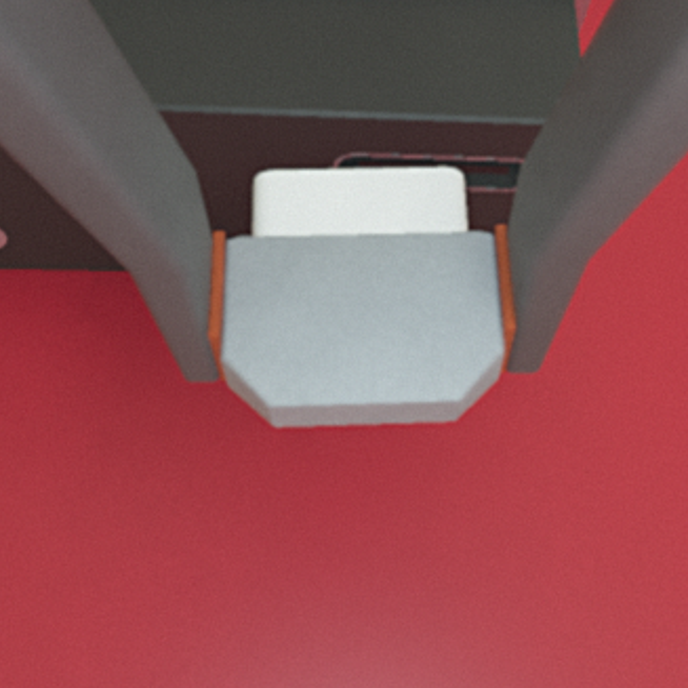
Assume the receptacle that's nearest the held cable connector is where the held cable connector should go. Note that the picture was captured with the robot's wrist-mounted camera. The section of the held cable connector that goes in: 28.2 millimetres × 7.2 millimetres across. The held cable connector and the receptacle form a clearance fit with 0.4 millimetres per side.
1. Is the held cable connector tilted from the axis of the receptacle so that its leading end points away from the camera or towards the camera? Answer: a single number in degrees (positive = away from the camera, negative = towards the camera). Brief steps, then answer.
If it were straight, the held cable connector would be seen about 58° from end-on
It's seen about 57° from end-on
Its tail end leans 58 - 57 = 1° towards the camera, so its leading end points away from the camera
Final answer: 1

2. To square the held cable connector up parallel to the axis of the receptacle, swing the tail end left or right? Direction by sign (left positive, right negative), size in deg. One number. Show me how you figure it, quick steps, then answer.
Leading end at (359, 183)
30 mm back along its center line: (364, 387)
If it were straight, that would be at (358, 390)
The difference has a component of 5.8 px right
At about 8.11 px/mm, that's 5.8 / 8.11 = 0.7 mm
Its tail end leans asin(0.7 / 30) = 1° that way, so its leading end points left
Final answer: 1

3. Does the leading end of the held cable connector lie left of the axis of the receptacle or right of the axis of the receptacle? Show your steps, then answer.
Leading end at (359, 183), receptacle at (434, 172)
Gap along the axis ≈ 9.2 mm
Pushed straight in, it lands at (359, 127)
Its miss has a component of 74.1 px left
Scale that way ≈ 6.94 px/mm
Offset = 74.1 / 6.94 = 10.7 mm
Final answer: left

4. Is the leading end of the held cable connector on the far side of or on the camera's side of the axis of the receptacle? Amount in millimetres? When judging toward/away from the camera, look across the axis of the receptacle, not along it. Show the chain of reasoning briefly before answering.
Leading end at (359, 183), receptacle at (434, 172)
Gap along the axis ≈ 9.2 mm
Pushed straight in, it lands at (359, 127)
Its miss has a component of 46.8 px towards the camera
Scale that way ≈ 3.83 px/mm
Offset = 46.8 / 3.83 = 12.2 mm
Final answer: camera's side, 12.2 mm

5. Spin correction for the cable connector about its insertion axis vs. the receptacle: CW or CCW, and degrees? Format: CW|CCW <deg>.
CW 3

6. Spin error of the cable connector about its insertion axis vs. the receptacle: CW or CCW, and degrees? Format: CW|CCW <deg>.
CCW 3

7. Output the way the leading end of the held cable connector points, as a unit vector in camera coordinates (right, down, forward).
[-0.05, -0.87, 0.48]

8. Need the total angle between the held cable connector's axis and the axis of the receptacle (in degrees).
2°
